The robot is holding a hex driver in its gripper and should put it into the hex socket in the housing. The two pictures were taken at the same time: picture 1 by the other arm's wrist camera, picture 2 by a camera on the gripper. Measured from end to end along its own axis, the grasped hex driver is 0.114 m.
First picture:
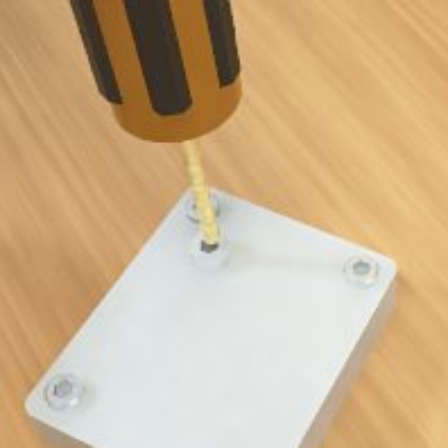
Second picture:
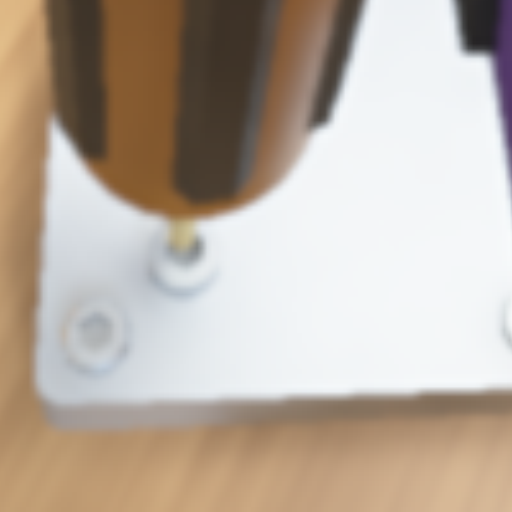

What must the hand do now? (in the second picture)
Shift the hex driver 0.7 mm nearer to the camera. Then slide it straight in.
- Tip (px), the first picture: (212, 238)
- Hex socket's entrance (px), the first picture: (208, 244)
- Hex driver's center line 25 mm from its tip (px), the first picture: (190, 148)
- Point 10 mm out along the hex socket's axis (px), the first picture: (201, 210)
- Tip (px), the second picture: (181, 235)
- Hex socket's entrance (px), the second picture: (185, 248)
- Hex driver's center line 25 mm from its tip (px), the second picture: (188, 144)
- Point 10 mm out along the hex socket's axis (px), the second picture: (187, 213)
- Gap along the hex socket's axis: 1.7 mm
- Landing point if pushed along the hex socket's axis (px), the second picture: (181, 241)
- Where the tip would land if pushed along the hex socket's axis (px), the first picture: (213, 244)
